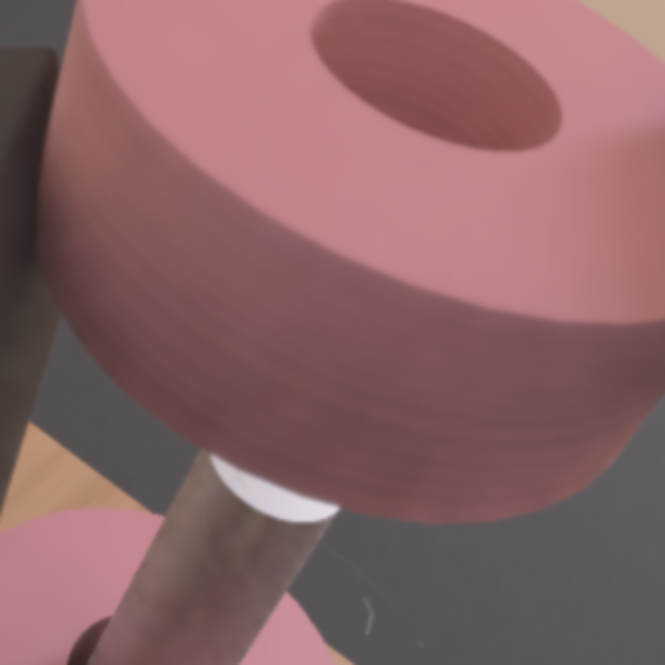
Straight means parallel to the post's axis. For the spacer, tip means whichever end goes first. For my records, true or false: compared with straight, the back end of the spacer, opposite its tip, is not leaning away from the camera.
True

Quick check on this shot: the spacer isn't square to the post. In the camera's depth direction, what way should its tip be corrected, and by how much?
Toward the camera, 8°

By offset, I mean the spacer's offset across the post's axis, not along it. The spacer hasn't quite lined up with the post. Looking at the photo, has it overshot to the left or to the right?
It has overshot to the left.

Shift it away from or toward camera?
Away

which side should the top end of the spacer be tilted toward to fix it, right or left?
right
